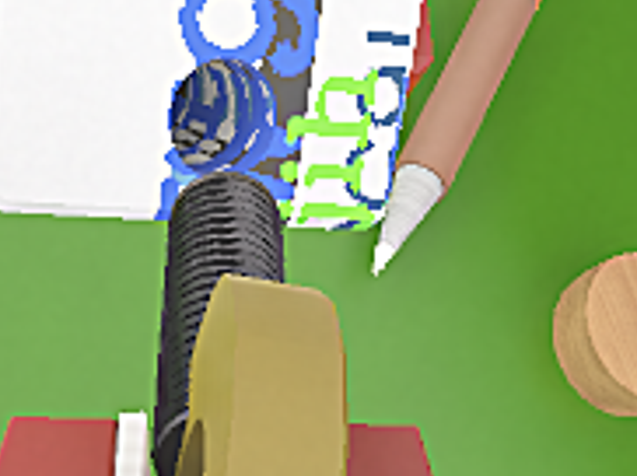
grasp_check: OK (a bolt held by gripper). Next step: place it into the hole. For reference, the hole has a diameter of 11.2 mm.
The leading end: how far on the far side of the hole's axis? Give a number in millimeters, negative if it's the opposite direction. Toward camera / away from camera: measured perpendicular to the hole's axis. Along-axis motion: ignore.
-2.3

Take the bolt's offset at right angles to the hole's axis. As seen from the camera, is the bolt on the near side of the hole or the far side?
near

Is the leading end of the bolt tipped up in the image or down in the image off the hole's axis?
Up

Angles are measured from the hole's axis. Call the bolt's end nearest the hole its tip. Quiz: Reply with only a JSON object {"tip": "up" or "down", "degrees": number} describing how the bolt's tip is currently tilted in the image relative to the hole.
{"tip": "up", "degrees": 26}

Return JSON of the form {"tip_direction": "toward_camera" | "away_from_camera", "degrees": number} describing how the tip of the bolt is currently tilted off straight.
{"tip_direction": "away_from_camera", "degrees": 15}

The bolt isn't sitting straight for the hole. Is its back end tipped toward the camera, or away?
Toward
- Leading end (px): (225,219)
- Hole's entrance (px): (223,119)
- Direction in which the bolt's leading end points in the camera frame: [0.01, -0.68, 0.73]
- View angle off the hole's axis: 25°
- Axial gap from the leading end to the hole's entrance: 12.8 mm
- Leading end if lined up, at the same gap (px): (282,139)
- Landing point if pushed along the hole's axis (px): (171,192)
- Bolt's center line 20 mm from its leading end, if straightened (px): (332,273)
